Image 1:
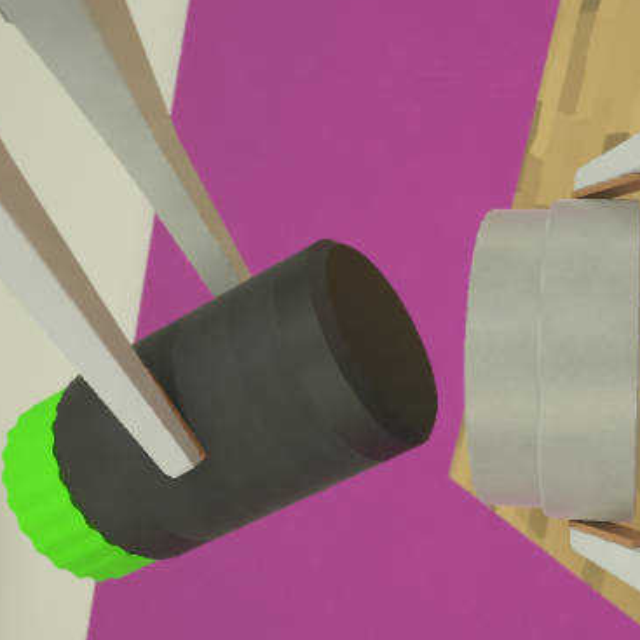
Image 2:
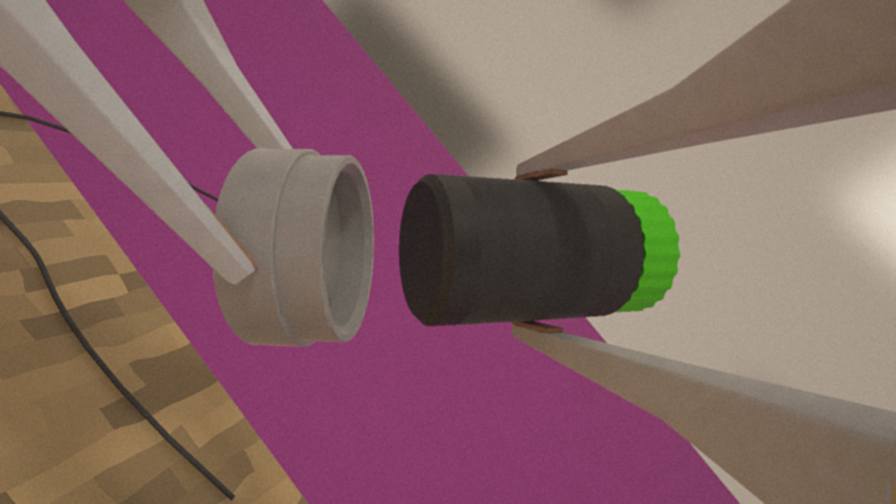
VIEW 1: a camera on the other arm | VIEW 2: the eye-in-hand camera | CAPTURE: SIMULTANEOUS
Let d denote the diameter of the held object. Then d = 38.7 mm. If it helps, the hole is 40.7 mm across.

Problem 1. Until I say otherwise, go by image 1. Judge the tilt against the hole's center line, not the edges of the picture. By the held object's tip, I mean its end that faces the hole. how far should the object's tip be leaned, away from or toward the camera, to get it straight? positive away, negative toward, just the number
+7°
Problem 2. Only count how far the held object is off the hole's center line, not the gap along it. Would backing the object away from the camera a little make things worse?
No
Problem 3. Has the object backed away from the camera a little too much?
No
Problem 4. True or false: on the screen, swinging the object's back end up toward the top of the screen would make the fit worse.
False
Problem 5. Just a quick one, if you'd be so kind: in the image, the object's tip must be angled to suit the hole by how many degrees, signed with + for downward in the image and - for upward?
+26°
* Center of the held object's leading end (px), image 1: (385, 335)
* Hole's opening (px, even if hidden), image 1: (490, 357)
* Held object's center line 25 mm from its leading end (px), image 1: (267, 395)
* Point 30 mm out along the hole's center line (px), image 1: (319, 353)
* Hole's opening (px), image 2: (352, 249)
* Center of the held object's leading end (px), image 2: (418, 250)
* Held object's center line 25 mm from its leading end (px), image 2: (505, 250)
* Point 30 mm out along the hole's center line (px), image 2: (466, 252)
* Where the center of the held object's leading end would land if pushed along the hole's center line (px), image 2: (349, 248)
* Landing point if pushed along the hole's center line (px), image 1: (489, 337)
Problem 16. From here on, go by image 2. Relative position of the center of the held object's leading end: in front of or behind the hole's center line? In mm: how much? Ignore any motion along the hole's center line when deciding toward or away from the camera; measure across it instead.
In front, 3 mm
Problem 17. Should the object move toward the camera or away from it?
away
